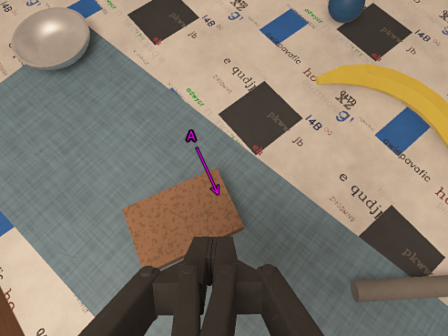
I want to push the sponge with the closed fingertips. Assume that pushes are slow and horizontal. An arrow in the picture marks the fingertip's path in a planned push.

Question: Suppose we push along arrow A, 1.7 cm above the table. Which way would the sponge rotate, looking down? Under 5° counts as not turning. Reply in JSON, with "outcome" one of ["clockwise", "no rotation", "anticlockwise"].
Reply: {"outcome": "clockwise"}
